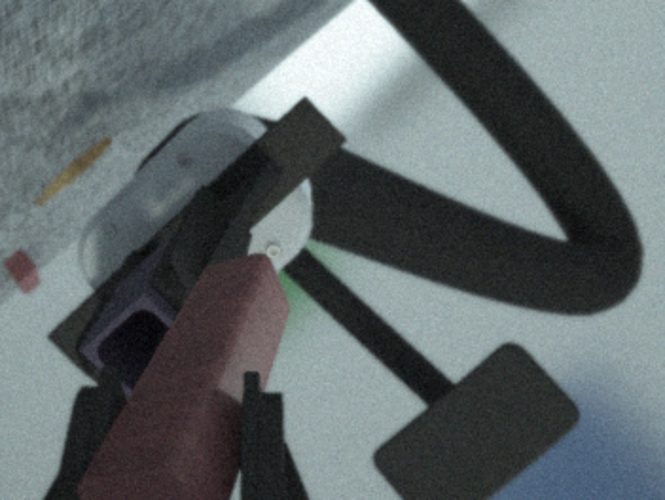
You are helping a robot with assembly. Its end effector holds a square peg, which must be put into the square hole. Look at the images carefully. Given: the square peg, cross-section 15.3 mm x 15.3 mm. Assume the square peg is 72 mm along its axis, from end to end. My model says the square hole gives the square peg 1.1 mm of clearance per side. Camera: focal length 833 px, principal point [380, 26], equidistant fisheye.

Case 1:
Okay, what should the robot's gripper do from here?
Tilt the square peg's rear end 5 degrees right and 8 degrees to the near side, pivoting on its tip. Turn it 24 degrees counterclockwise, as seen from its rear end. Shift the square peg 0.016 m left and 0.022 m to the far side. Then guide it straight in.

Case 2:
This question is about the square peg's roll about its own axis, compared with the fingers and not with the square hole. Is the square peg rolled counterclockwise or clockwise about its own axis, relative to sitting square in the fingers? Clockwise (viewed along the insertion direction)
counterclockwise
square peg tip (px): [246, 291]
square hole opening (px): [145, 355]
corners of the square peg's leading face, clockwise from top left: [198, 268], [267, 249], [294, 314], [226, 332]
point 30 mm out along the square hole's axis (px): [119, 421]
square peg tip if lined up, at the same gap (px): [144, 359]
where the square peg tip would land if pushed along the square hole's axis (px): [246, 288]
